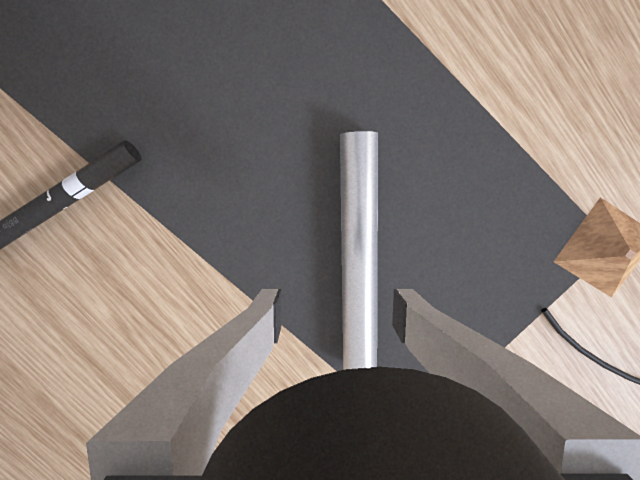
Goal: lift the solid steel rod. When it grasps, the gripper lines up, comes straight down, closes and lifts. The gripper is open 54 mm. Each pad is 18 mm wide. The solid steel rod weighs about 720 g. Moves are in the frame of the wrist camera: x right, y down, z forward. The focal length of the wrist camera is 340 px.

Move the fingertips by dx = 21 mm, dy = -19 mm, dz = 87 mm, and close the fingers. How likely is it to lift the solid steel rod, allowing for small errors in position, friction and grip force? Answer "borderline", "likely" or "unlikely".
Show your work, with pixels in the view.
Open fingertips: (323, 258) and (395, 258)
Their height above the table: 7 mm
Way in: clear.
The fingers overlap it by 18 mm from their tips.
Width at the pads: 26 mm
Once gripped, the pads press on it head-on.
Weight: about 720 g
Center of mass: (359, 259), 0 mm horizontally from the middle of where it's gripped
The pads can hold that.
Answer: likely

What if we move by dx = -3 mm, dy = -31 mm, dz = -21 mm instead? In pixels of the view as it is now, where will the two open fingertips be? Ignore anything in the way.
(268, 244) and (396, 244)

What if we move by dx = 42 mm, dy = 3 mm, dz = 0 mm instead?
(367, 314) and (478, 314)

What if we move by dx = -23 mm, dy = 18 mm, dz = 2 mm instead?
(236, 343) and (346, 343)
